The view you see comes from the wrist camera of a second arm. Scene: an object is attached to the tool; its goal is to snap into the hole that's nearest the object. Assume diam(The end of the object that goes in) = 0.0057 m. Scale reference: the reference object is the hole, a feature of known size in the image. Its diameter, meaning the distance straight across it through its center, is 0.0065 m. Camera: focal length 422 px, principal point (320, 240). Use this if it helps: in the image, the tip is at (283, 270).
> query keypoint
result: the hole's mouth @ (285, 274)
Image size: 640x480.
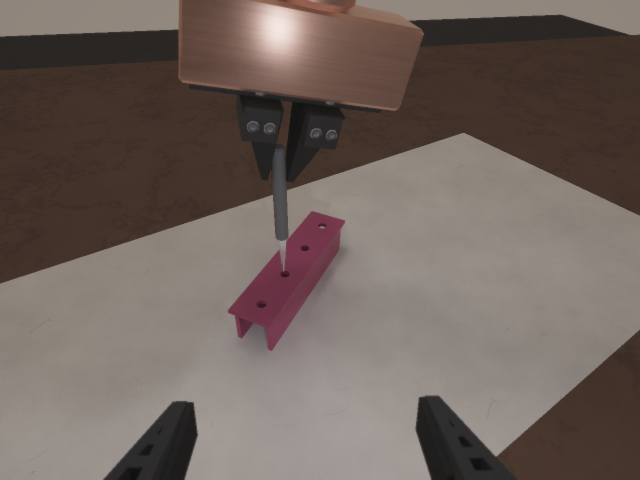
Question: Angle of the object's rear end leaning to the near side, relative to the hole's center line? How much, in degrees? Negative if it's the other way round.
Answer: 1
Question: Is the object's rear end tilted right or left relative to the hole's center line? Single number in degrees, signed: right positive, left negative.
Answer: 0
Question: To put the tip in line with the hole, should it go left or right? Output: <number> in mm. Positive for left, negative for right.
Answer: -0.8
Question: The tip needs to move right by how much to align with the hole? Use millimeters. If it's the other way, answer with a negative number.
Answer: 0.8
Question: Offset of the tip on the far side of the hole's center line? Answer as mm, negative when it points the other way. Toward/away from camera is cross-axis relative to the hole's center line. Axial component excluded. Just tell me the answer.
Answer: 1.8
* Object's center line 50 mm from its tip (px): (280, 211)
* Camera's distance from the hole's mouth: 29.0 cm
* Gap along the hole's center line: 1.4 mm
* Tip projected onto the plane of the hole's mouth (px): (283, 272)
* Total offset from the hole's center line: 1.9 mm
